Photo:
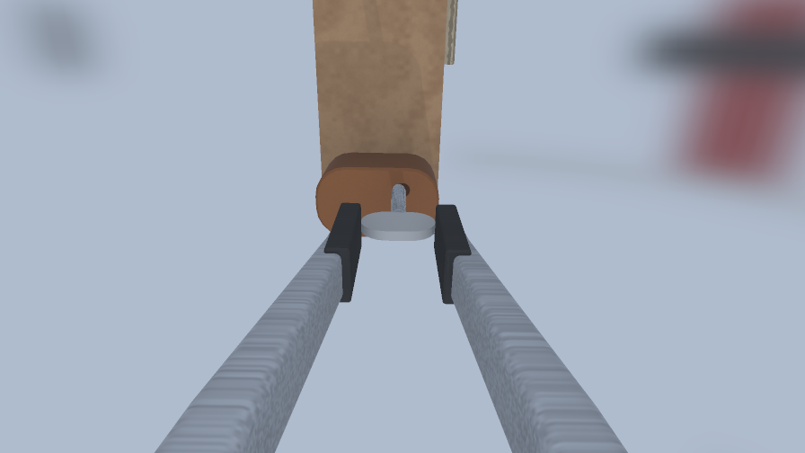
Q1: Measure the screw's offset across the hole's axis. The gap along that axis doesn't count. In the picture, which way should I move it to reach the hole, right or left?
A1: right
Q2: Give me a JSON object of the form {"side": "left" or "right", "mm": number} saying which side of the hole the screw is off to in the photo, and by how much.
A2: {"side": "left", "mm": 1.4}
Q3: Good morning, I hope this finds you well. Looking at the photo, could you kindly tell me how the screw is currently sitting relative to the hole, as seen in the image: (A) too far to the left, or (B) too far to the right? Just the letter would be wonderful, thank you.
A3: A
